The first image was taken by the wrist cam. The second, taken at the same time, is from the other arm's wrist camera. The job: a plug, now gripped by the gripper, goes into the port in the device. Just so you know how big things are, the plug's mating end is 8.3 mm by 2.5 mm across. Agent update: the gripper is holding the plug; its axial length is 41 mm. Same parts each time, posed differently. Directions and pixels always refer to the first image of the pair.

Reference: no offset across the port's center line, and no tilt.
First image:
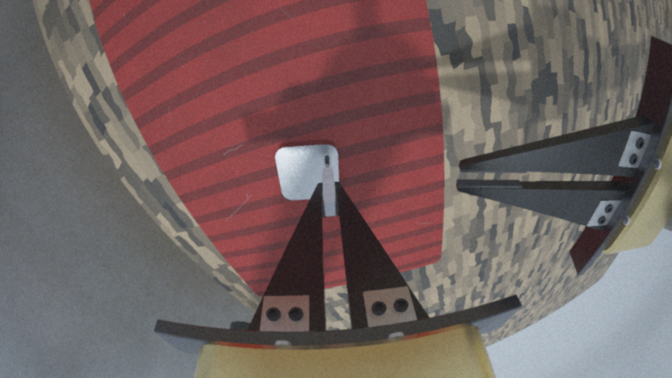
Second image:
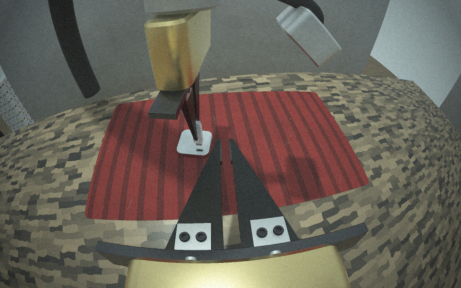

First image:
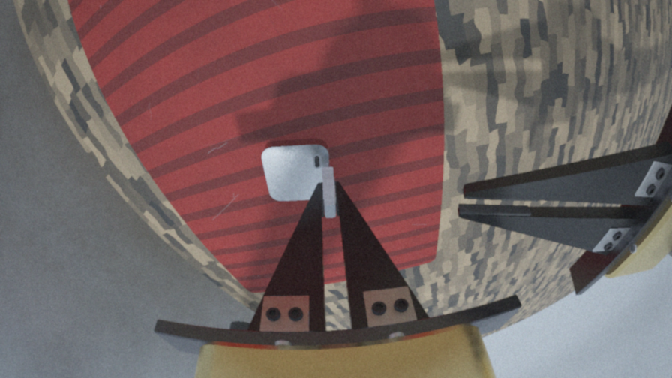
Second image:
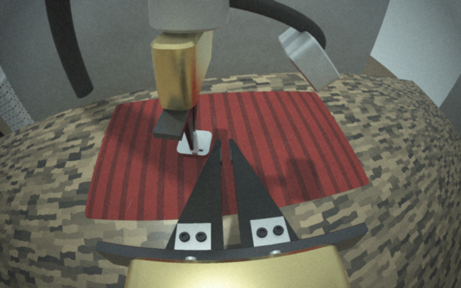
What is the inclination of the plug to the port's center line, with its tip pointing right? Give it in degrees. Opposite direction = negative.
0
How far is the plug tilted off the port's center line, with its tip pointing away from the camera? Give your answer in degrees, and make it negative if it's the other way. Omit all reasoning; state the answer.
+1
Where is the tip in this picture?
(327, 168)
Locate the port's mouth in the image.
(317, 161)
